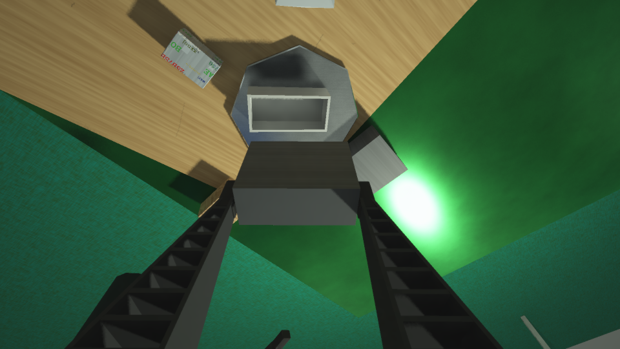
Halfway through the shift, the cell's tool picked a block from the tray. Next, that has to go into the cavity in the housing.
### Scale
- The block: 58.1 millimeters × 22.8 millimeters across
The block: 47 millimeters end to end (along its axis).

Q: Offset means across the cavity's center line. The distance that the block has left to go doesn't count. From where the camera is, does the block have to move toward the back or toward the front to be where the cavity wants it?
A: back
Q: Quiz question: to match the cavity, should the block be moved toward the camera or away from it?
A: Away from it
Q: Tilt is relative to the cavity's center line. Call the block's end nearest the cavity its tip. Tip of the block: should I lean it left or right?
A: Left.
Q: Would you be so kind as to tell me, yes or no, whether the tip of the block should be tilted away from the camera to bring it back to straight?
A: No
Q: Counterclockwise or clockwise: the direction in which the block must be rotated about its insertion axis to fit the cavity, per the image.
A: clockwise
